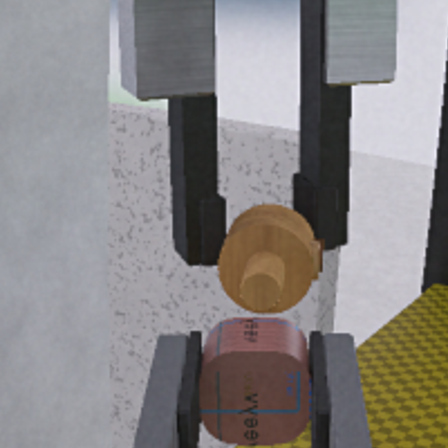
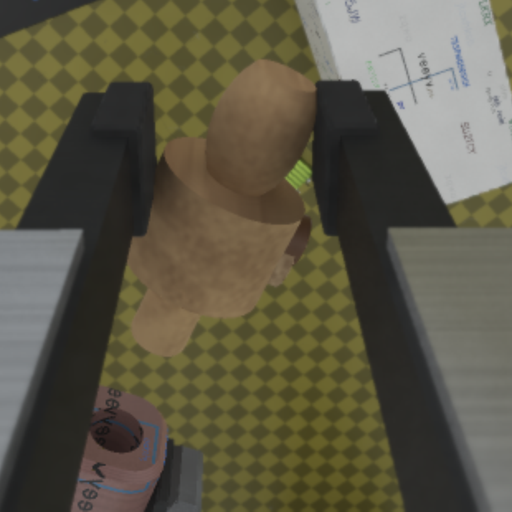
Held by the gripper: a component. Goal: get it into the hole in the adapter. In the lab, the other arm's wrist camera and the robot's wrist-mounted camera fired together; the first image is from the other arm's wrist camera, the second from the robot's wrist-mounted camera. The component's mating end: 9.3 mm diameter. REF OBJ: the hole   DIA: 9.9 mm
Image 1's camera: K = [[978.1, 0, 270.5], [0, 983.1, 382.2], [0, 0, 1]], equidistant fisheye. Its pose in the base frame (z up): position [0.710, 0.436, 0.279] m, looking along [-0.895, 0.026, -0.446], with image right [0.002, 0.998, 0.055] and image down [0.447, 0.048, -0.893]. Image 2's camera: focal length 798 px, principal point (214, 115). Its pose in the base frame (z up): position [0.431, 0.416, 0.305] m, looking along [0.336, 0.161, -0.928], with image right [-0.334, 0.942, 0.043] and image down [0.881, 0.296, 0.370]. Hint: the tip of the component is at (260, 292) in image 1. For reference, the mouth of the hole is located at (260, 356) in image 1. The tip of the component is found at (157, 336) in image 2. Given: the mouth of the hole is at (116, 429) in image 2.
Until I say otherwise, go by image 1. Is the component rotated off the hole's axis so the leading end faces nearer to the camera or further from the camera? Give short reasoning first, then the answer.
Leading end at (260, 292)
30 mm back along its center line: (270, 247)
If it were straight, that would be at (261, 244)
The difference has a component of 3.2 px further from the camera
At about 3.75 px/mm, that's 3.2 / 3.75 = 0.9 mm
Its back end leans asin(0.9 / 30) = 2° that way, so its leading end points nearer to the camera
Answer: Nearer
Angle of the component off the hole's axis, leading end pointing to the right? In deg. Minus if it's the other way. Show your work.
Leading end at (260, 292)
30 mm back along its center line: (270, 247)
If it were straight, that would be at (261, 244)
The difference has a component of 8.4 px to the right
At about 4.0 px/mm, that's 8.4 / 4.0 = 2.1 mm
Its back end leans asin(2.1 / 30) = 4° that way, so its leading end points to the left
Answer: -4
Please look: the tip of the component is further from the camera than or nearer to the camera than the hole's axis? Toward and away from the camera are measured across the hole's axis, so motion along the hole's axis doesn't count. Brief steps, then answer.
Image 1: leading end at (260, 292), hole at (260, 356)
Image 2: leading end at (157, 336), hole at (116, 429)
Let g be the gap along the axis, d the offset away from image 1's camera, and s the offset to the right in image 1
s ≈ -0.1 mm
In image 1 it looks 14.2 mm out along the axis: 0.46 g - 0.89 d = 14.2
In image 2 it looks 15.0 mm out along the axis: 0.72 g + 0.69 d + 0.12 s = 15.0
Solving: g = 24.2 mm, d = -3.5 mm
Answer: Nearer
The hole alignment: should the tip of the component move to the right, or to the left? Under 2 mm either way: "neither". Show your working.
Leading end at (260, 292), hole at (260, 356)
Gap along the axis ≈ 24.3 mm
Pushed straight in, it lands at (259, 340)
Its miss has a component of 0.7 px to the left
Scale that way ≈ 5.0 px/mm
Offset = 0.7 / 5.0 = 0.1 mm
Answer: neither
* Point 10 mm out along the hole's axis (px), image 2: (133, 387)
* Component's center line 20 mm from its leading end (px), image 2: (207, 235)
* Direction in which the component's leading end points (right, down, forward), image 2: [-0.40, 0.85, 0.33]
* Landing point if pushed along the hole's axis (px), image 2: (113, 445)
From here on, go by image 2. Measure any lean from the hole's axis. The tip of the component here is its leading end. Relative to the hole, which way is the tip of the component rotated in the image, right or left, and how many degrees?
Left, 4 degrees
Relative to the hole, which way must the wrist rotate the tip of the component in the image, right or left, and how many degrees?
Right, 4 degrees
